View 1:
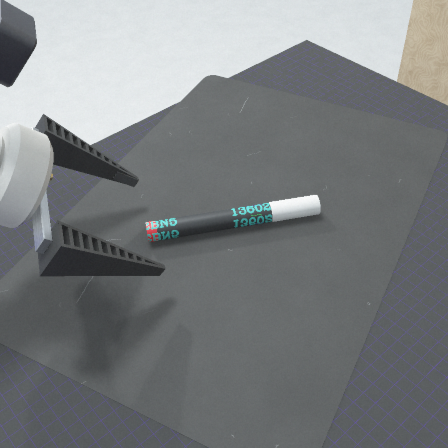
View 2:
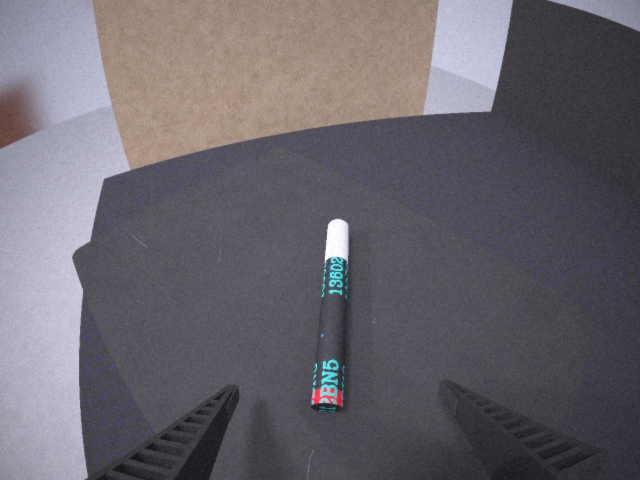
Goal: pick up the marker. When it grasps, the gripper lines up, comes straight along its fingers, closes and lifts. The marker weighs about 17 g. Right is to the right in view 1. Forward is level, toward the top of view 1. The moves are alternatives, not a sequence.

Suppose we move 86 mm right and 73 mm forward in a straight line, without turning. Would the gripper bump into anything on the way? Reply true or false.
false

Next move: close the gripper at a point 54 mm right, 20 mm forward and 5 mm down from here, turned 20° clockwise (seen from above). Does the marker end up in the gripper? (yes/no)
no

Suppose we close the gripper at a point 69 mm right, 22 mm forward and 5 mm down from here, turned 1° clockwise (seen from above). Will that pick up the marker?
No
